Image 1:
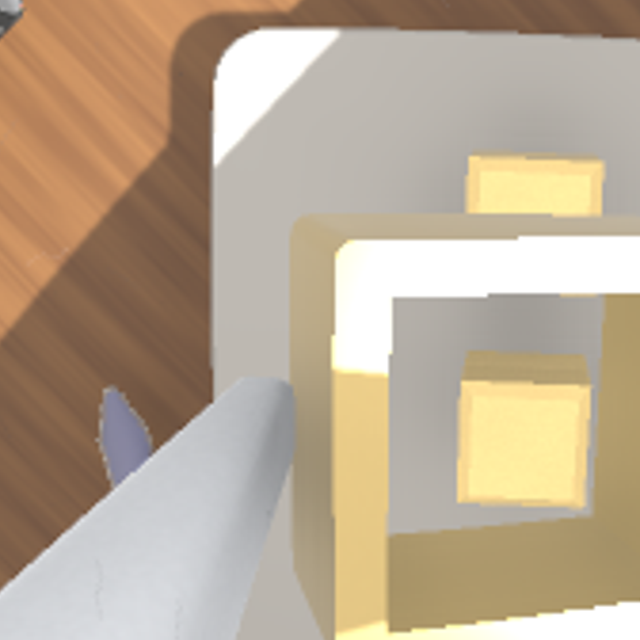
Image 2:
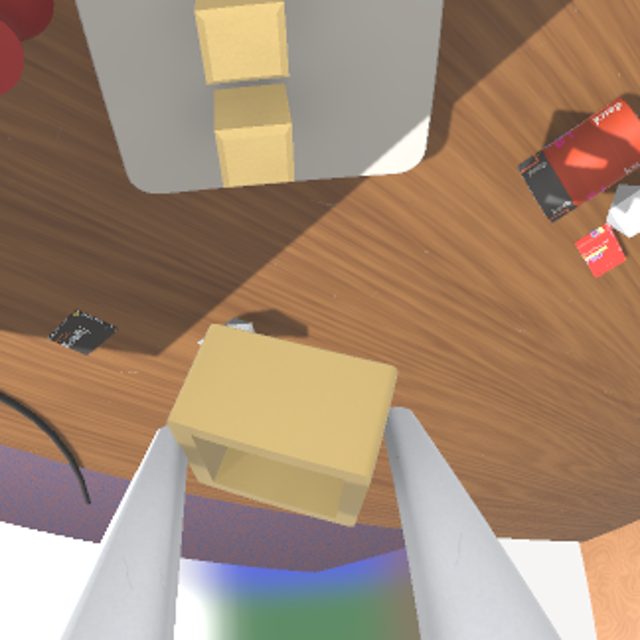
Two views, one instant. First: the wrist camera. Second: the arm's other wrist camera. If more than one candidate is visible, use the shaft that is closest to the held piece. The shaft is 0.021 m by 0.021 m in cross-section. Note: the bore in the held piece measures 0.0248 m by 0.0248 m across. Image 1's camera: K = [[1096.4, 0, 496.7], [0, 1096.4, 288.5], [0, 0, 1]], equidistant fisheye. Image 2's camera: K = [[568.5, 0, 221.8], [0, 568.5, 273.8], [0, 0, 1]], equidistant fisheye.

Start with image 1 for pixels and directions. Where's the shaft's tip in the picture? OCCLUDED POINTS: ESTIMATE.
[533, 228]
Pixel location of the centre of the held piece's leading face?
[471, 396]
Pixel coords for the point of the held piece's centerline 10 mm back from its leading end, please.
[511, 427]
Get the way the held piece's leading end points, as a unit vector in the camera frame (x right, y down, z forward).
[-0.34, -0.16, 0.93]
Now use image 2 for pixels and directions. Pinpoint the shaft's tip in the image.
[256, 161]
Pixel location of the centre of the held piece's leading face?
[302, 388]
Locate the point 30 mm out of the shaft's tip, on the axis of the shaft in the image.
[262, 239]
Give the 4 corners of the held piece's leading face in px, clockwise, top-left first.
[209, 320], [399, 365], [377, 441], [230, 403]
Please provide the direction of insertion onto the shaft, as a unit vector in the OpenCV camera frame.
[-0.01, -0.77, 0.64]
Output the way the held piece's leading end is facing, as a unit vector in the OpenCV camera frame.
[0.35, -0.76, 0.55]
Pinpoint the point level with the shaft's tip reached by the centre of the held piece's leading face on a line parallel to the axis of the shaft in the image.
[275, 141]
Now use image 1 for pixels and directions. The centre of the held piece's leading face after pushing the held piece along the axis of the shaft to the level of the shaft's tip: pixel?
[495, 266]
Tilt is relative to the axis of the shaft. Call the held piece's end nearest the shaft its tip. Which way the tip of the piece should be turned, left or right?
It should be turned to the right.
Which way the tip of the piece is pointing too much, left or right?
It points too much to the left.
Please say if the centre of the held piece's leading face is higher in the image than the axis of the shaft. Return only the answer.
no
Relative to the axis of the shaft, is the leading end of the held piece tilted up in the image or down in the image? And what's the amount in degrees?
0.5° down
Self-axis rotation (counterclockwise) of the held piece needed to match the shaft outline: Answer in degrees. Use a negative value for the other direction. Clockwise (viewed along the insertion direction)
0.0
